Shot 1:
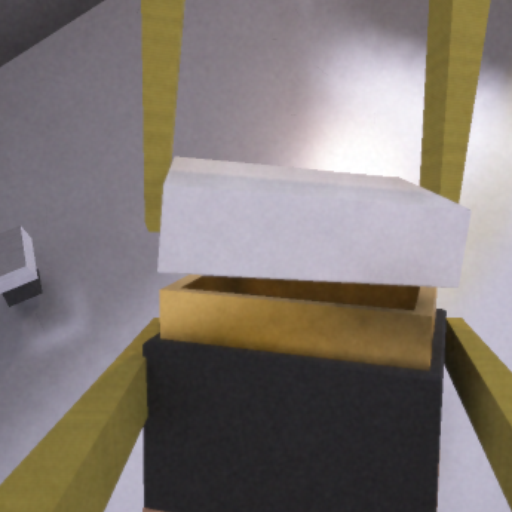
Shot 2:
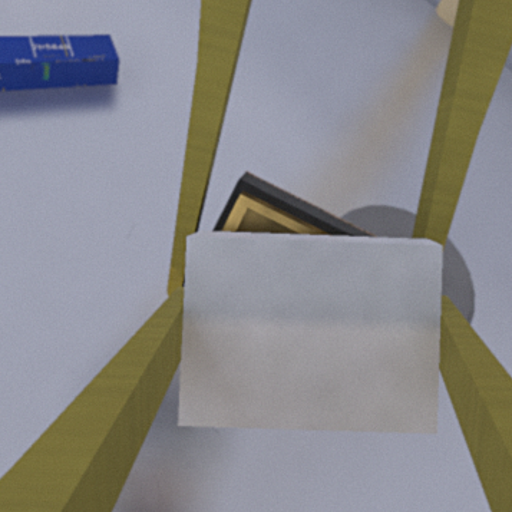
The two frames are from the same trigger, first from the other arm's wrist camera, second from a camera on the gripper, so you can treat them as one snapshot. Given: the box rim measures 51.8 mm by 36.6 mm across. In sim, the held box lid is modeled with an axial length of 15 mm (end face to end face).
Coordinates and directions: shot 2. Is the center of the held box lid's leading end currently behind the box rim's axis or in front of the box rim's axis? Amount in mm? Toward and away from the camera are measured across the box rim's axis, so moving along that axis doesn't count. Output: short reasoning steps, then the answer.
Shot 2: leading end at (312, 318), box rim at (299, 304)
Shot 1: leading end at (297, 250), box rim at (311, 278)
Let g be the gap along the axis, d the offset away from shot 2's camera, and s the offset to the right in shot 2
s ≈ 2.5 mm
In shot 2 it looks 3.8 mm out along the axis: 0.28 g + 0.96 d - 0.03 s = 3.8
In shot 1 it looks 5.9 mm out along the axis: 0.97 g + 0.22 d - 0.1 s = 5.9
Solving: g = 5.8 mm, d = 2.3 mm
Final answer: Behind, 2.3 mm
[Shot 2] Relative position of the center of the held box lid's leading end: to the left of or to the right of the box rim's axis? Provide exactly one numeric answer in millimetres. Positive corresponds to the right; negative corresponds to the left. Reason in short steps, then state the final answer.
Leading end at (312, 318), box rim at (299, 304)
Gap along the axis ≈ 5.8 mm
Pushed straight on, it lands at (310, 311)
Its miss has a component of 9.7 px to the right
Scale that way ≈ 3.95 px/mm
Offset = 9.7 / 3.95 = 2.5 mm
Final answer: 2.5
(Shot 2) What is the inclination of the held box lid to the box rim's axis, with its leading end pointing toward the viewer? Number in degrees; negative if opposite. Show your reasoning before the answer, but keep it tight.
If it were straight, the held box lid would be seen about 18° from end-on
It's seen about 13° from end-on
Its back end leans 18 - 13 = 5° toward the viewer, so its leading end points away from the viewer
Final answer: -5
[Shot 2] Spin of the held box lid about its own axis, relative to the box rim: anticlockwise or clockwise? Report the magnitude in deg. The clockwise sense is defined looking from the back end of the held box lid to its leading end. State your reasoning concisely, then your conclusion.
Across its leading end, its midline runs from (197, 314) to (426, 322)
Matched to the box rim, that would run from (210, 266) to (414, 370)
So it's rolled about 25° anticlockwise
Final answer: Anticlockwise, 25°
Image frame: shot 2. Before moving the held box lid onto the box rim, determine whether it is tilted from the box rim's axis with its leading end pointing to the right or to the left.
Right
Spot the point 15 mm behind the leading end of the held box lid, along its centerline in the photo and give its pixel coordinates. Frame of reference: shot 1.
(305, 182)
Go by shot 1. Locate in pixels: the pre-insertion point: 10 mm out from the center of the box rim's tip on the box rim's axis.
(312, 232)
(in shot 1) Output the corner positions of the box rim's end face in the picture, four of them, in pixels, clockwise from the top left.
(159, 289), (230, 253), (438, 269), (432, 316)
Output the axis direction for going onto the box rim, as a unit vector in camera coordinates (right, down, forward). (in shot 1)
[-0.02, 0.99, 0.11]
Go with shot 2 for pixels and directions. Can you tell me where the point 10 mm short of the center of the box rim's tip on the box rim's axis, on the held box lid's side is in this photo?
(301, 316)
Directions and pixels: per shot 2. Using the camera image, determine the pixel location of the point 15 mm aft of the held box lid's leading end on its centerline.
(311, 334)
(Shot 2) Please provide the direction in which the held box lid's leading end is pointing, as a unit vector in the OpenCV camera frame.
[-0.02, 0.03, 1.00]
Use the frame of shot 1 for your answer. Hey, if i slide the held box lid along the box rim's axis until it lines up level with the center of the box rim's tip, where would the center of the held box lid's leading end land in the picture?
(297, 277)
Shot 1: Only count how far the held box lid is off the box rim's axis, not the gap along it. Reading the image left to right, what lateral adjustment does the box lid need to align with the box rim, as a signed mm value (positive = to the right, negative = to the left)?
+3.2 mm
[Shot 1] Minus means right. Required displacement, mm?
-3.2 mm
